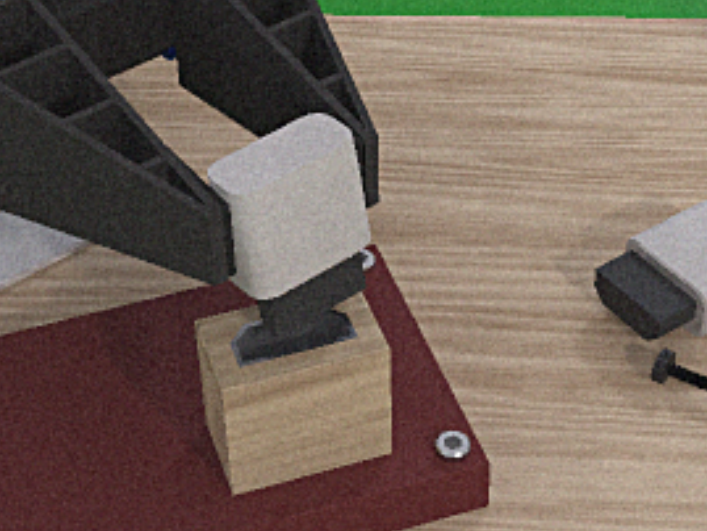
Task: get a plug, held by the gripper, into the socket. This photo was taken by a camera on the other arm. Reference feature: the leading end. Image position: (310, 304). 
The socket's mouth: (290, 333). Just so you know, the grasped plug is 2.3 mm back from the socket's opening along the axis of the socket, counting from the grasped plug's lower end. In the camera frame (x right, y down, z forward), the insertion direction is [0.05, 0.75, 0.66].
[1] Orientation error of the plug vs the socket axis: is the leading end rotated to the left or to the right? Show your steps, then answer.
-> Leading end at (310, 304)
30 mm back along its center line: (283, 172)
If it were straight, that would be at (302, 179)
The difference has a component of 18.6 px to the left
At about 5.74 px/mm, that's 18.6 / 5.74 = 3.2 mm
Its tail end leans asin(3.2 / 30) = 6° that way, so its leading end points to the right
Final answer: right
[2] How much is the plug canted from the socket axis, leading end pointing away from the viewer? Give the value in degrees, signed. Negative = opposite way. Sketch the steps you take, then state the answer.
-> Leading end at (310, 304)
30 mm back along its center line: (283, 172)
If it were straight, that would be at (302, 179)
The difference has a component of 9.9 px away from the viewer
At about 3.66 px/mm, that's 9.9 / 3.66 = 2.7 mm
Its tail end leans asin(2.7 / 30) = 5° that way, so its leading end points toward the viewer
Final answer: -5
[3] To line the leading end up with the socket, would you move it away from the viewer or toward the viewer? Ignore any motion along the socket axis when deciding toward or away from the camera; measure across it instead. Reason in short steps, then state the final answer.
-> Leading end at (310, 304), socket at (290, 333)
Gap along the axis ≈ 2.3 mm
Pushed straight in, it lands at (310, 313)
Its miss has a component of 18.9 px away from the viewer
Scale that way ≈ 3.79 px/mm
Offset = 18.9 / 3.79 = 5.0 mm
Final answer: toward
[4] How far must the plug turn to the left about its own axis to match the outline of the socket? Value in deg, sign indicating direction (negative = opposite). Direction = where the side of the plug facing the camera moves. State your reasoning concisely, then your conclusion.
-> Across its leading end, its midline runs from (265, 329) to (354, 279)
Matched to the socket, that would run from (258, 320) to (361, 287)
So it's rolled about 18° to the right
Final answer: 18
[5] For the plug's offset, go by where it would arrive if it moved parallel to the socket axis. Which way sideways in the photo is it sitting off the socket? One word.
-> right
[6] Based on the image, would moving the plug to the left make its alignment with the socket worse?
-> No
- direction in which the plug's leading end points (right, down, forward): [0.16, 0.80, 0.58]
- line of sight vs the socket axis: 45°
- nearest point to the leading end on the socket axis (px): (290, 324)
